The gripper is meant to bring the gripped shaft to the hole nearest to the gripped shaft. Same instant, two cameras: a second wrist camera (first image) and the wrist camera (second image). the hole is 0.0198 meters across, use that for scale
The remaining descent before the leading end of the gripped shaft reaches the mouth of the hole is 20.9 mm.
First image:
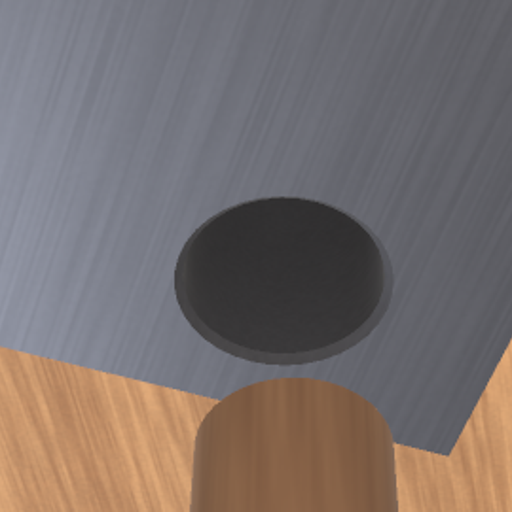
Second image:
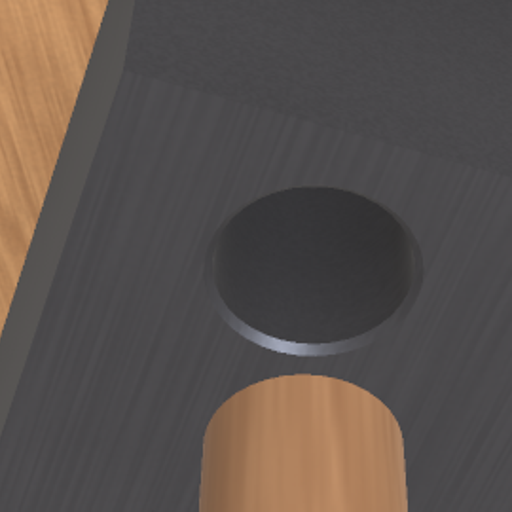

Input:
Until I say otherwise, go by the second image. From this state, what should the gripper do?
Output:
Shift the gripped shaft 1 mm right. Then slide it straight in.
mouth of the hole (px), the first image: (283, 283)
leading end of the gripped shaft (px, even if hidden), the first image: (294, 437)
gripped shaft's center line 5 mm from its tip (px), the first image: (294, 480)
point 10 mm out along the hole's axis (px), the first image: (283, 354)
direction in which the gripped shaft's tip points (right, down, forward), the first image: [0.00, -0.51, 0.86]
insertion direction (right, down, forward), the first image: [0.00, -0.51, 0.86]
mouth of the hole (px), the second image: (313, 273)
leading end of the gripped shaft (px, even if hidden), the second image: (303, 434)
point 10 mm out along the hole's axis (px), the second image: (314, 344)
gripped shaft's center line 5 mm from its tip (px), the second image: (303, 478)
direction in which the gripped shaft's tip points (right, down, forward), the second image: [0.00, -0.51, 0.86]
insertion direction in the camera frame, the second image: [0.00, -0.51, 0.86]
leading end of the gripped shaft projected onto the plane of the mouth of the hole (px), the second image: (303, 277)
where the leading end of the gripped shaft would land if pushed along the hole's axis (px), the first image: (293, 279)
